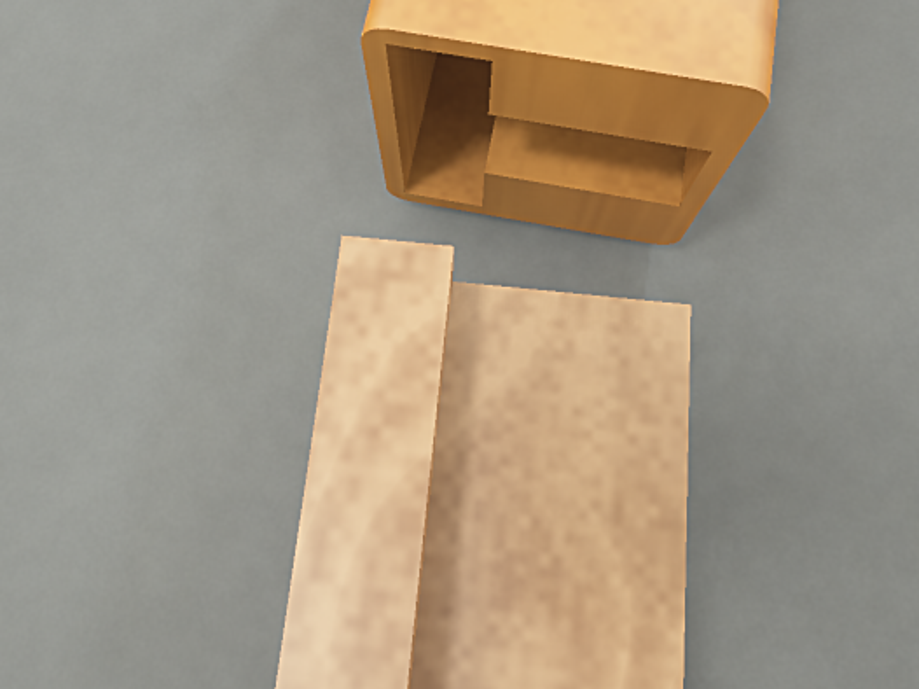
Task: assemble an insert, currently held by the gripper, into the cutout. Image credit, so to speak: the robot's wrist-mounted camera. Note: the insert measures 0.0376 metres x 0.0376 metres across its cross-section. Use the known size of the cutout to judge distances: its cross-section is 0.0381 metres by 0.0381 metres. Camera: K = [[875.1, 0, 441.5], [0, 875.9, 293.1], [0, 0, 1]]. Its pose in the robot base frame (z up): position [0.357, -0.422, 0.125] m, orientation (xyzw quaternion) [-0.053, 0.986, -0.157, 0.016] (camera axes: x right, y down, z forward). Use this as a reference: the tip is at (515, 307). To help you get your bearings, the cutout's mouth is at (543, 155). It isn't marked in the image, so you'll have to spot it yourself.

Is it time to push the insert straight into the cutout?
Not yet. Swing the insert's tail end 5.2° left, pivoting on its tip. Then guide it straight in.
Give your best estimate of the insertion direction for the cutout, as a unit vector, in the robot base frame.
[-0.08, -1.00, 0.00]
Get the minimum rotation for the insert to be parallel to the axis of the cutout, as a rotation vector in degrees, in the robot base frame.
[1, 0, -5]
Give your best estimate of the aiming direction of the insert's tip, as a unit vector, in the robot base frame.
[0.01, -1.00, 0.01]
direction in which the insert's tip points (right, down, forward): [0.10, -0.95, 0.30]
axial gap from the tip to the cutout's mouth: 20.5 mm
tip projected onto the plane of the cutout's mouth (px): (542, 155)
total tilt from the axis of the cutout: 5.3°
